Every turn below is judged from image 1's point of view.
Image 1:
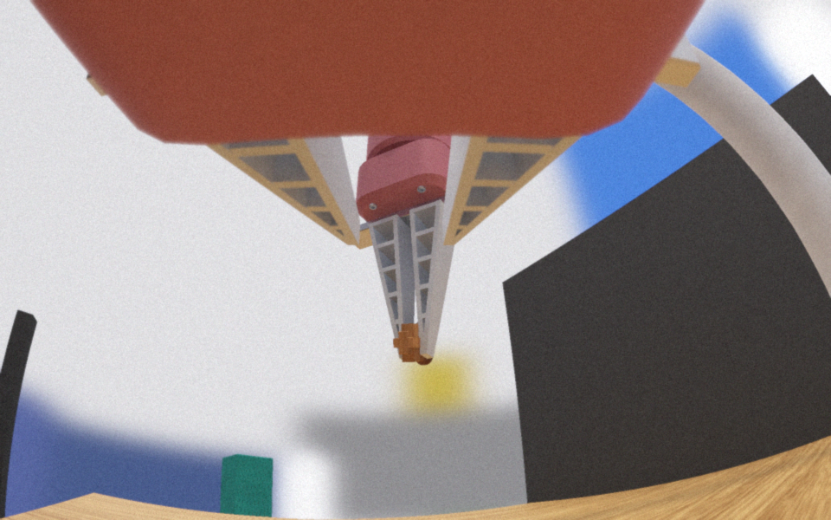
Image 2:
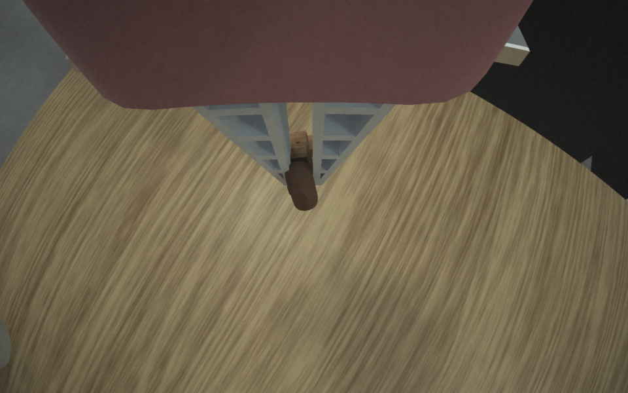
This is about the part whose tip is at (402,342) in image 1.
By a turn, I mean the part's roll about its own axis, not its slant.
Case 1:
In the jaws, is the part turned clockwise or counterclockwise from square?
Clockwise
